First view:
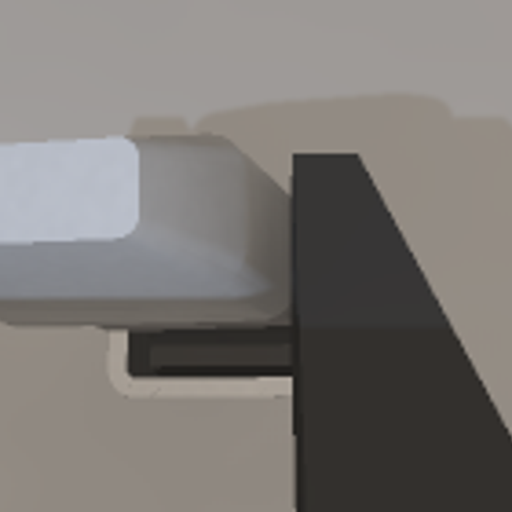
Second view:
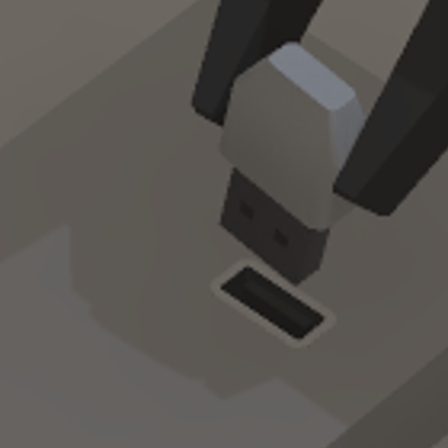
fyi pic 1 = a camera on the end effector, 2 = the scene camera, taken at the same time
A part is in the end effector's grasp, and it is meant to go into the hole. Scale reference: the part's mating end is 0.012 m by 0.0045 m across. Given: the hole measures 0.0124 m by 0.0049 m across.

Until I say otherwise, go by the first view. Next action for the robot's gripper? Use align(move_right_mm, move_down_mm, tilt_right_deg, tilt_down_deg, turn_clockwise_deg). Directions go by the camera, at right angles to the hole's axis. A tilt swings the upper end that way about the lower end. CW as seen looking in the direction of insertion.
align(0.2, 1.2, 9, -2, 0)
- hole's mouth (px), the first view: (223, 339)
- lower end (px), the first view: (203, 291)
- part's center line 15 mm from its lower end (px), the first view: (127, 248)
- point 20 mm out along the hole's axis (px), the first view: (189, 277)
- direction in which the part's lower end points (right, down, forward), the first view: [0.27, 0.28, 0.92]
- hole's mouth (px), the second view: (273, 303)
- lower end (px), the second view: (269, 246)
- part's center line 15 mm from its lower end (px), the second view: (290, 161)
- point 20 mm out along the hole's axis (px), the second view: (275, 179)
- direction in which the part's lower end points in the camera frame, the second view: [-0.19, 0.58, 0.79]
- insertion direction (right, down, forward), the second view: [-0.05, 0.64, 0.76]
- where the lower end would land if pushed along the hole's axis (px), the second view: (267, 309)
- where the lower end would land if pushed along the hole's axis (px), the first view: (220, 322)

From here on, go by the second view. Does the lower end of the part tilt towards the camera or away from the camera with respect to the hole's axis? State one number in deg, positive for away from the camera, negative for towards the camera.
4.2
